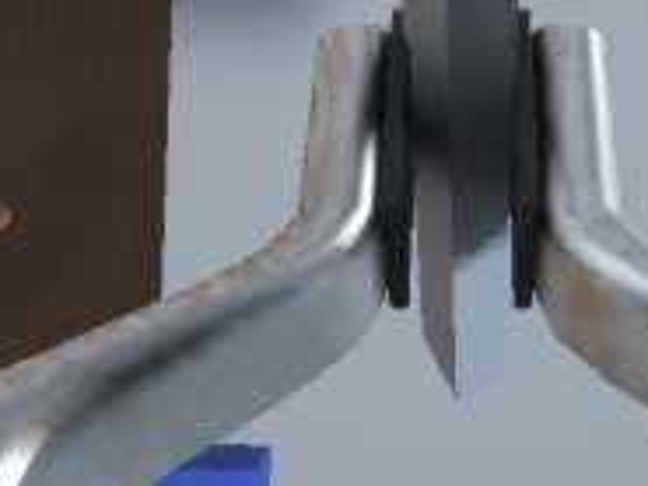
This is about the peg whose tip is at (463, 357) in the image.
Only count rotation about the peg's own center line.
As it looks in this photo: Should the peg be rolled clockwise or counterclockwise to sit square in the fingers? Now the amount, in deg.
25 deg clockwise
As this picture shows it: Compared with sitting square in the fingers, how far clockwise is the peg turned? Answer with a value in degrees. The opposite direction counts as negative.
-25
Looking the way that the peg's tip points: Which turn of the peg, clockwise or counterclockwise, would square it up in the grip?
clockwise
